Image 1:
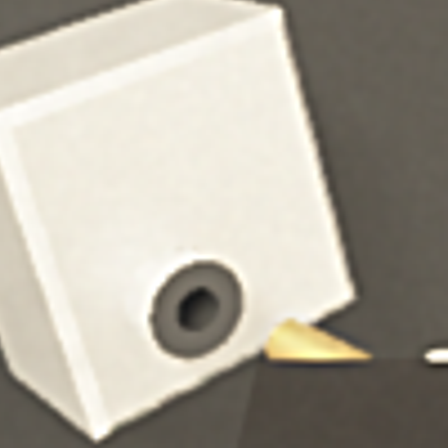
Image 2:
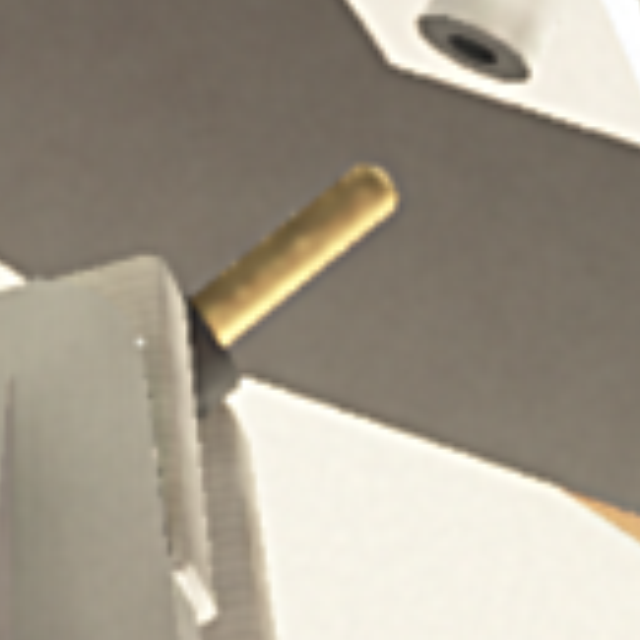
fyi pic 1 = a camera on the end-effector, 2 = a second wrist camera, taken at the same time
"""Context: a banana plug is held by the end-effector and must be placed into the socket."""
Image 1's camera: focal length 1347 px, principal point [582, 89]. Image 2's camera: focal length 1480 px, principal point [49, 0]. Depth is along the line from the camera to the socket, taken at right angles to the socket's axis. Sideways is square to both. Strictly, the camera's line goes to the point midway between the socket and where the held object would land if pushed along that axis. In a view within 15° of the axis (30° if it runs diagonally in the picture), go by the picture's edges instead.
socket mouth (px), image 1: [197, 309]
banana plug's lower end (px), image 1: [278, 337]
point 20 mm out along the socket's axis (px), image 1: [313, 374]
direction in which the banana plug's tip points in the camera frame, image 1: [-0.85, -0.31, 0.43]
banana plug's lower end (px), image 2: [381, 181]
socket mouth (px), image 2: [472, 49]
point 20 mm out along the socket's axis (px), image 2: [347, 279]
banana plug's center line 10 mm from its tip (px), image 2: [280, 262]
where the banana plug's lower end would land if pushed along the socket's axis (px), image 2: [455, 45]
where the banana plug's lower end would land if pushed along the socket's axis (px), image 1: [211, 300]

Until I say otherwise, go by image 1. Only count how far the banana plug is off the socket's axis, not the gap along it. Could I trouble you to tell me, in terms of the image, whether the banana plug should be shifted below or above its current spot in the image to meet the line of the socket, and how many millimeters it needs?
Below, 1.3 mm

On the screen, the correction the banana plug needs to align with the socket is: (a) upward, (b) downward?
(b) downward

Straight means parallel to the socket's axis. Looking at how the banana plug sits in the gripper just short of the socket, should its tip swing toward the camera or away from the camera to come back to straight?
Its tip should swing 22° away from the camera.

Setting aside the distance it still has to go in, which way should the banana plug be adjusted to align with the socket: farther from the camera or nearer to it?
Nearer
